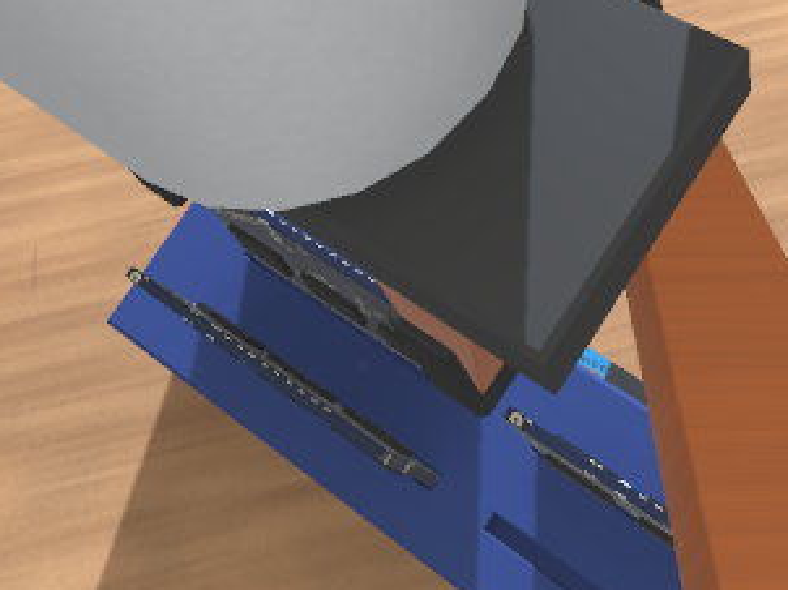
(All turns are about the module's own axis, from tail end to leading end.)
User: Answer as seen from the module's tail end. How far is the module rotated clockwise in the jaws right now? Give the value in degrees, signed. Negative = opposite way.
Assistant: -1
